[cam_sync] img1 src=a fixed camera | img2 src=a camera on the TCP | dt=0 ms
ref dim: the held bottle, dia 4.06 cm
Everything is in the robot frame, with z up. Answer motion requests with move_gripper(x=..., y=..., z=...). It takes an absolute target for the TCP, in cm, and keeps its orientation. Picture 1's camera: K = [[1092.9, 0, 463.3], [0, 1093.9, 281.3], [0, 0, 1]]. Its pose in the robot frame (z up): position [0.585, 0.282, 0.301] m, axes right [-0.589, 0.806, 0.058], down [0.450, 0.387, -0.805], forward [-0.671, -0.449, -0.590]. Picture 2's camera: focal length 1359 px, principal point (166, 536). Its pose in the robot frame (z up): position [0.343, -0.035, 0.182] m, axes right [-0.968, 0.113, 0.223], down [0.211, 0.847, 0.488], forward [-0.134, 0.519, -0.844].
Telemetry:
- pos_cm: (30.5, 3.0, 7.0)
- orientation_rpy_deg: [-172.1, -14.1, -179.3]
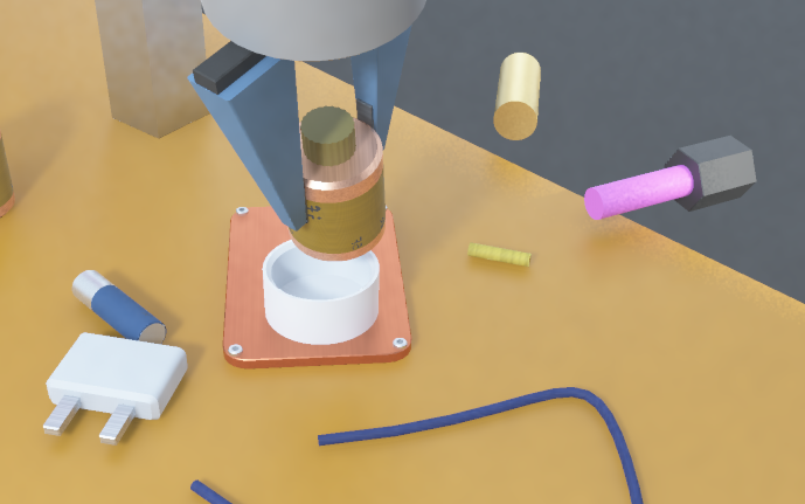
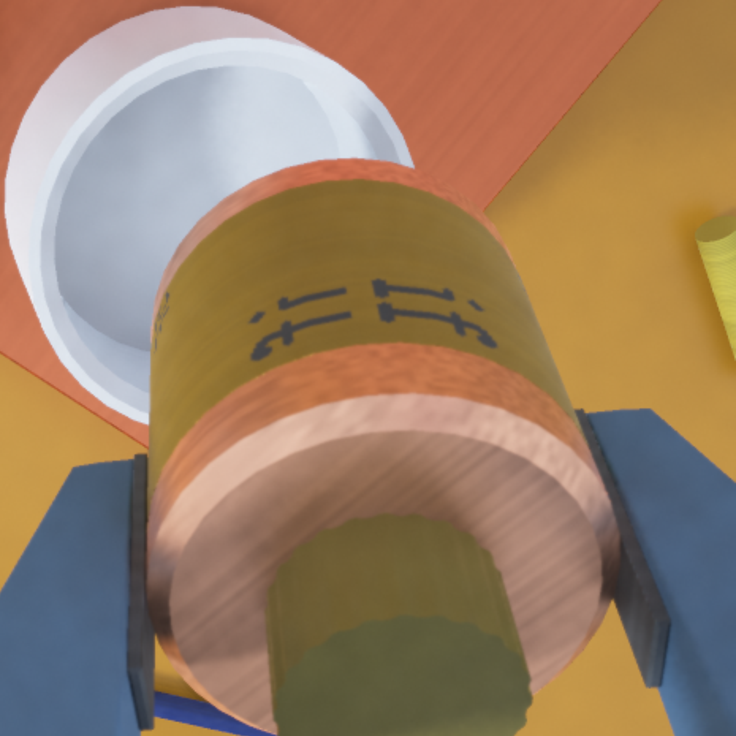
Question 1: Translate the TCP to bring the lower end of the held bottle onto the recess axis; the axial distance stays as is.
move_gripper(x=31.2, y=2.6, z=7.0)
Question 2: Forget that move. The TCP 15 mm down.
move_gripper(x=30.5, y=3.0, z=5.5)
